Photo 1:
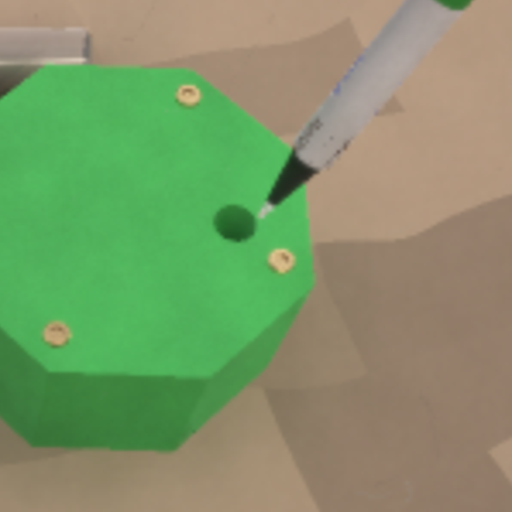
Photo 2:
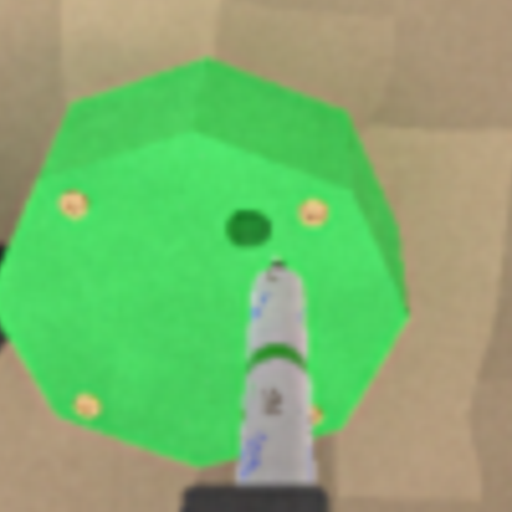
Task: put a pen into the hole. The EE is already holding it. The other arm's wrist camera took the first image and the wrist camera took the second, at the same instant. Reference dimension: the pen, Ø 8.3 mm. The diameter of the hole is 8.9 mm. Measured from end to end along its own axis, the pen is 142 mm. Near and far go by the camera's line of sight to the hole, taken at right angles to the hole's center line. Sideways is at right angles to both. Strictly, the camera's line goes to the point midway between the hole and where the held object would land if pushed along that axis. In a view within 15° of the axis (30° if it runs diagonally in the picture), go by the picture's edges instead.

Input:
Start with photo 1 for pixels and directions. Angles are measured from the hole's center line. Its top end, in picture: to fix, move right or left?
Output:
left

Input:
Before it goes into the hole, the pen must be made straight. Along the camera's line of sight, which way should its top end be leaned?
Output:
Toward the camera

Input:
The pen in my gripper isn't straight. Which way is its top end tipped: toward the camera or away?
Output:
Away from the camera.

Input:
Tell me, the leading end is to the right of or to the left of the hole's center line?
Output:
right

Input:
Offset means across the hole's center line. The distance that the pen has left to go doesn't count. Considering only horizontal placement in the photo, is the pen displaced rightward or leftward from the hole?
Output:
It's displaced rightward.

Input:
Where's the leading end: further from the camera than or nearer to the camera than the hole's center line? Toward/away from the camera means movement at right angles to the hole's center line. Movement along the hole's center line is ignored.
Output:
nearer

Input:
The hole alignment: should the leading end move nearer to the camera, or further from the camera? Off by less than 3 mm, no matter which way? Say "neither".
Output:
further
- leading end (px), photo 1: (259, 216)
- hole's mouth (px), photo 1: (235, 223)
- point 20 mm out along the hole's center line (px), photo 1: (261, 161)
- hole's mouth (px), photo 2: (248, 229)
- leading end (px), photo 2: (278, 259)
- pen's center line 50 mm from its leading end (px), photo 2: (277, 355)
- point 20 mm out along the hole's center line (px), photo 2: (242, 287)
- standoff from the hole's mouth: 10.0 mm
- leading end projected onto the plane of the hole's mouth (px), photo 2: (279, 231)
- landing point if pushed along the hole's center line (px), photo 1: (246, 246)

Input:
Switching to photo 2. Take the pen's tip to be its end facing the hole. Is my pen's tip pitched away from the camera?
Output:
Yes.

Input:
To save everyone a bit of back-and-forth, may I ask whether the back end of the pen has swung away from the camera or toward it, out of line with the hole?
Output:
Toward
